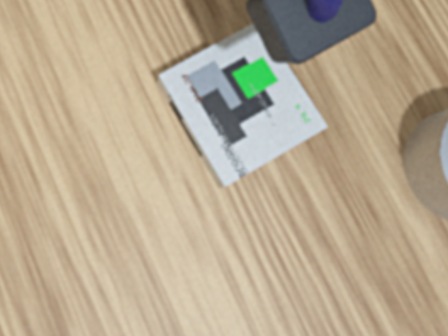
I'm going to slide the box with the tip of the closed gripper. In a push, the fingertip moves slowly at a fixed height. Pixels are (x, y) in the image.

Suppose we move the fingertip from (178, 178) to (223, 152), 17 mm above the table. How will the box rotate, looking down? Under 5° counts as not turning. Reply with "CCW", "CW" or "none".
CCW
